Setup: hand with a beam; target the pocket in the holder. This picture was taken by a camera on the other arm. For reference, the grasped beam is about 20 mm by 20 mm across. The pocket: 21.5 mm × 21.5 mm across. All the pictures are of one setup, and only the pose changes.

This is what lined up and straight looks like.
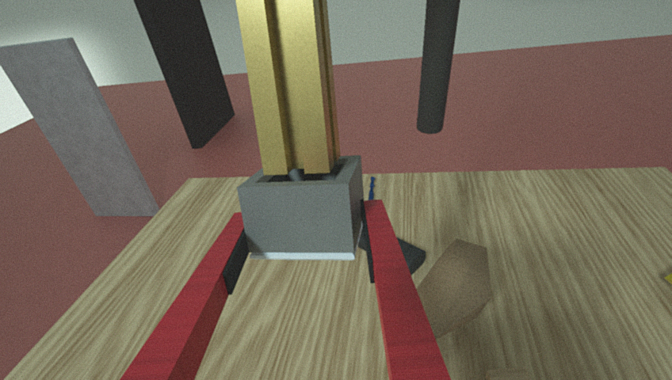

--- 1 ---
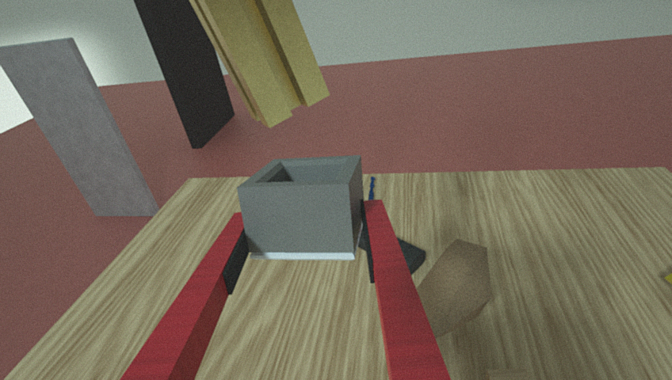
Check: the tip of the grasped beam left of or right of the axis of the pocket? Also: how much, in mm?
3 mm left
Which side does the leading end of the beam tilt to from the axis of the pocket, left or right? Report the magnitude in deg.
18 degrees right
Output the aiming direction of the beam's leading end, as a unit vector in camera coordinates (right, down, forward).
[0.36, 0.80, 0.48]
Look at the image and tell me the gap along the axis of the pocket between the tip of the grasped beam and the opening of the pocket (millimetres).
20

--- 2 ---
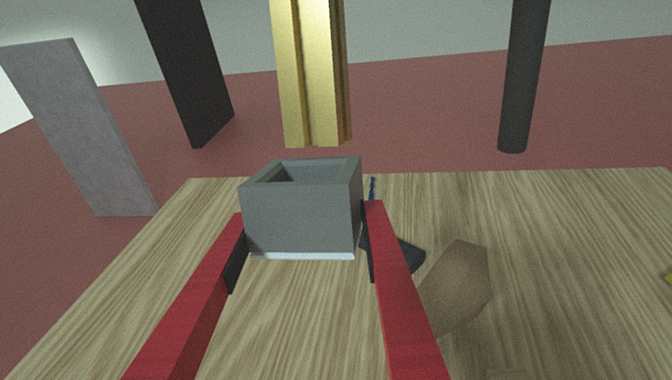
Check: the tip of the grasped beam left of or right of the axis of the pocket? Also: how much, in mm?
6 mm right
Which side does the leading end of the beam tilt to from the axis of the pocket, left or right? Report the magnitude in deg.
1 degree left
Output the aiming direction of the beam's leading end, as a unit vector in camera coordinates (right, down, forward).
[0.08, 0.97, 0.24]
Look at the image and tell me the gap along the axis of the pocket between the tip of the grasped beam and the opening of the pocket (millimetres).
3

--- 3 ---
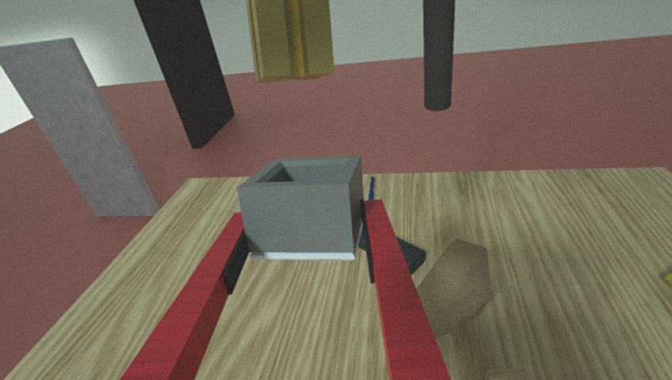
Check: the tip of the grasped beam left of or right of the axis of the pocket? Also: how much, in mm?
0 mm
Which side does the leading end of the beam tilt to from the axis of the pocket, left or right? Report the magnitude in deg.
1 degree left
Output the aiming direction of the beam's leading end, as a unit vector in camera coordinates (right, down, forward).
[0.08, 0.97, 0.23]
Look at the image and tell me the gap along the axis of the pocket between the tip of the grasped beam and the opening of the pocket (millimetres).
28

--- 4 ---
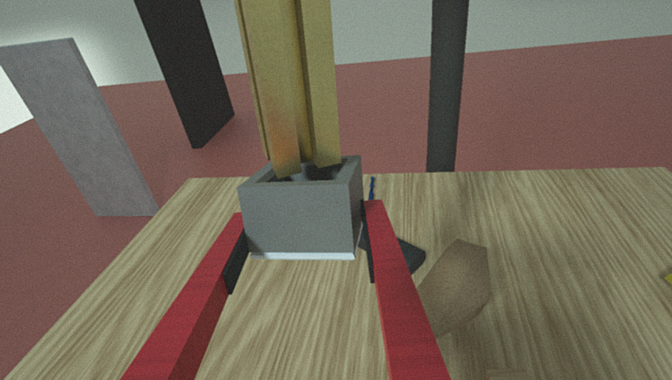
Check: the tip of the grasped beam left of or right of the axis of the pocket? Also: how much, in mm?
1 mm left
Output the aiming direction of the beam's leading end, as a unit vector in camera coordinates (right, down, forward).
[0.07, 0.84, 0.54]
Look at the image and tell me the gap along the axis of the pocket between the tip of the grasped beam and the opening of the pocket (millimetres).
4

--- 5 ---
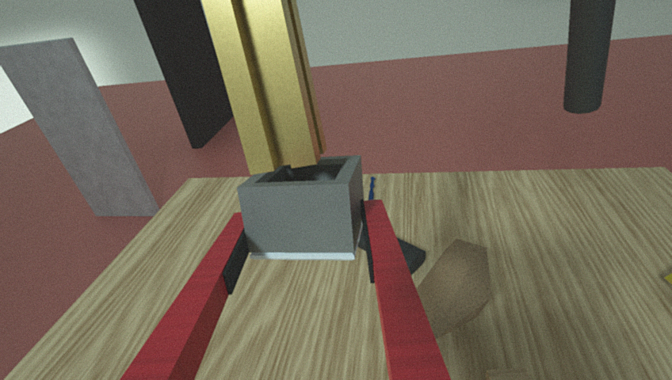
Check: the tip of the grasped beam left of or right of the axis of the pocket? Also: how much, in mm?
4 mm left
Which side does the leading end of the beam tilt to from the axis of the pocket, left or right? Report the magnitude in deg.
6 degrees right
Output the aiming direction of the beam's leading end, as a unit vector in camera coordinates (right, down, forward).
[0.19, 0.94, 0.29]
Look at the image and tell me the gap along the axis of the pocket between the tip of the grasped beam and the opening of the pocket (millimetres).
4

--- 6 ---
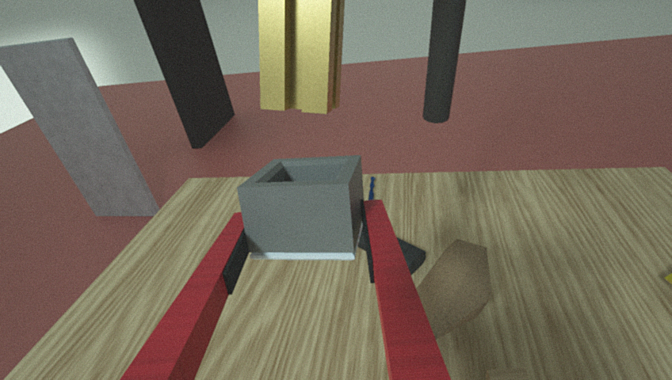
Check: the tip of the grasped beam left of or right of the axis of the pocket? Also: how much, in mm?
2 mm right
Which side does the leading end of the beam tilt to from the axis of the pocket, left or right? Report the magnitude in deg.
8 degrees left
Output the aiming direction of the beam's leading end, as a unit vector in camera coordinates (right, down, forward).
[-0.05, 0.94, 0.34]
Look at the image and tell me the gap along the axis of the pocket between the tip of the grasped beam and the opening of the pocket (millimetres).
19

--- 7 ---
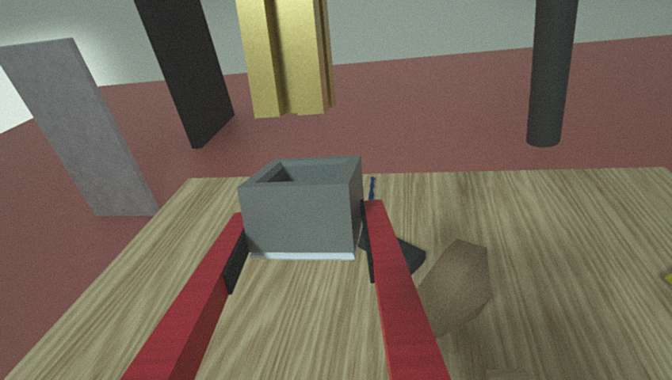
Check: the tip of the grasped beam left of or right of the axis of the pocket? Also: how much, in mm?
0 mm
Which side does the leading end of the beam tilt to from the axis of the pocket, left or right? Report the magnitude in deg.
0 degrees
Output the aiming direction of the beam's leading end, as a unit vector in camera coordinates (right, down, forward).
[0.09, 0.94, 0.33]
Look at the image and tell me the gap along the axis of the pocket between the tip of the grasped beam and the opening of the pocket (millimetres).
18
